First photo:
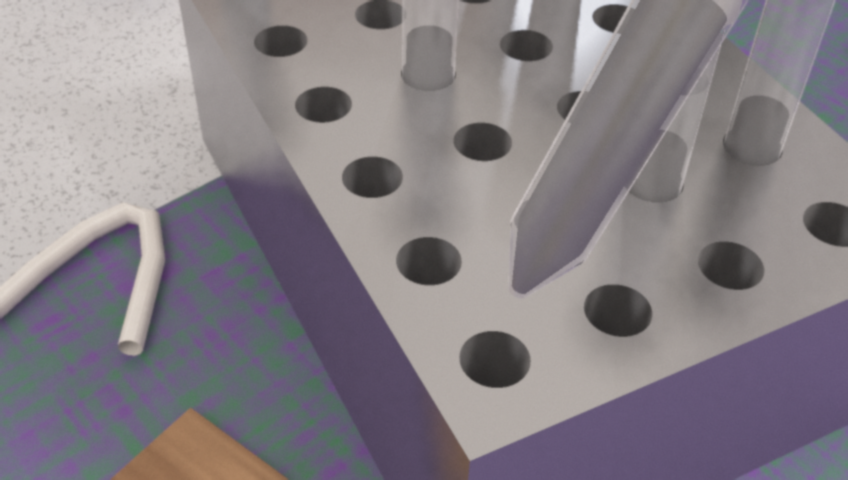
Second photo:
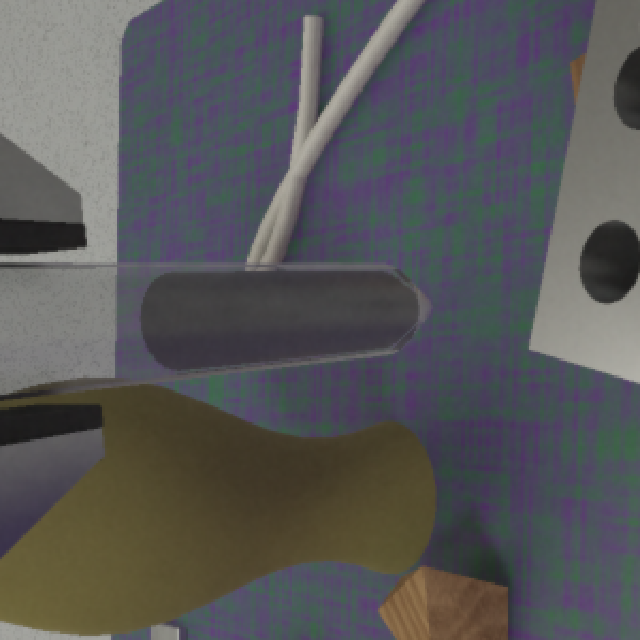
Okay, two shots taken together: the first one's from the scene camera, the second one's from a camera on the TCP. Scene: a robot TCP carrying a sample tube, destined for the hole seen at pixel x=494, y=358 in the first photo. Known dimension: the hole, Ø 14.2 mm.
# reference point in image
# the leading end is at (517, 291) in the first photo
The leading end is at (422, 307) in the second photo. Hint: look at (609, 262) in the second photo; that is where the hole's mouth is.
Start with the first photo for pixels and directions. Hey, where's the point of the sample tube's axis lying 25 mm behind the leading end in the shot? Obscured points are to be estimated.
(585, 176)

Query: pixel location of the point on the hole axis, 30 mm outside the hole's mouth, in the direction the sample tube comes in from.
(506, 256)

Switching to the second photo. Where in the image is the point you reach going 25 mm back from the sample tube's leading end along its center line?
(330, 312)

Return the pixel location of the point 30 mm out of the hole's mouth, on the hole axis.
(477, 242)

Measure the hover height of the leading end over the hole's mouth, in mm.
34.8

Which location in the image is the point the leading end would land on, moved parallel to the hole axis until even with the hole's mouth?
(577, 322)

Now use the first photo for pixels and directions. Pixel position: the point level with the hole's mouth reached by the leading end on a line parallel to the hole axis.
(502, 410)

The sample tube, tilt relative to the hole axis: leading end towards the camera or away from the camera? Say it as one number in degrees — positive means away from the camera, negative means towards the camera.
-11

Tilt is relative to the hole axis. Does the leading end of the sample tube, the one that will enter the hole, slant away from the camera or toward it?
toward

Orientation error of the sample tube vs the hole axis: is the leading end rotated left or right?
left

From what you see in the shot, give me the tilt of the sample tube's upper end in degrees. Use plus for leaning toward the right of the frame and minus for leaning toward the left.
19°

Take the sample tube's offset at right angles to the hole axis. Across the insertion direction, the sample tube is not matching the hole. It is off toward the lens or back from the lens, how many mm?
Toward the lens, 12.0 mm.

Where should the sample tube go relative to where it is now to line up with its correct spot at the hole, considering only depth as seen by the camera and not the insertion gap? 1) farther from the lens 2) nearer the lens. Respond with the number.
1

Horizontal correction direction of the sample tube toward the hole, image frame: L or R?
L
